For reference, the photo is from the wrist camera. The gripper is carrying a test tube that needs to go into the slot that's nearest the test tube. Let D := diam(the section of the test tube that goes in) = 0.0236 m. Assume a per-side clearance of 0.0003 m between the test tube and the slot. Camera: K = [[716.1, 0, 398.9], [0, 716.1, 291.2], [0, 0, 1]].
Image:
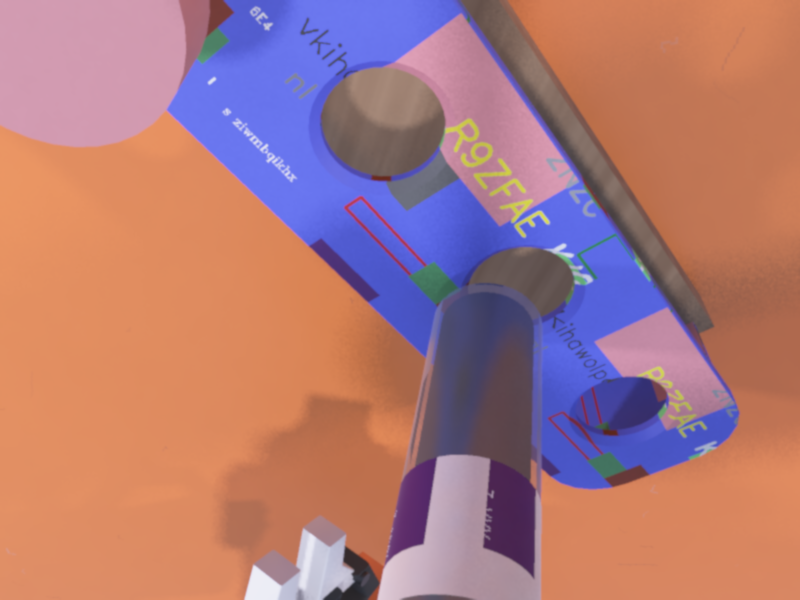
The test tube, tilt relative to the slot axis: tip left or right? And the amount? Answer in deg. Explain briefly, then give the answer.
Tip at (487, 323)
50 mm back along its center line: (467, 514)
If it were straight, that would be at (509, 528)
The difference has a component of 38.8 px left
At about 6.05 px/mm, that's 38.8 / 6.05 = 6.4 mm
Its rear end leans asin(6.4 / 50) = 7° that way, so its tip points right
So: 7° right
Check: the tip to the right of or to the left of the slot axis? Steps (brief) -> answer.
Tip at (487, 323), slot at (522, 295)
Gap along the axis ≈ 8.1 mm
Pushed straight in, it lands at (485, 299)
Its miss has a component of 37.3 px left
Scale that way ≈ 4.44 px/mm
Offset = 37.3 / 4.44 = 8.4 mm
So: Left
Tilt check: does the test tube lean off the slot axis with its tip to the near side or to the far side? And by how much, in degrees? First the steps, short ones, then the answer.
Tip at (487, 323)
50 mm back along its center line: (467, 514)
If it were straight, that would be at (509, 528)
The difference has a component of 14.6 px to the near side
At about 3.37 px/mm, that's 14.6 / 3.37 = 4.3 mm
Its rear end leans asin(4.3 / 50) = 5° that way, so its tip points to the far side
So: 5° to the far side
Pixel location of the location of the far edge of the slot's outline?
(526, 333)
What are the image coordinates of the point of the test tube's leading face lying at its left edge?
(440, 326)
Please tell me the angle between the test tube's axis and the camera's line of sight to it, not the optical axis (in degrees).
39
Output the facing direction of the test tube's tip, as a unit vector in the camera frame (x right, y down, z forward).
[0.16, -0.59, 0.79]
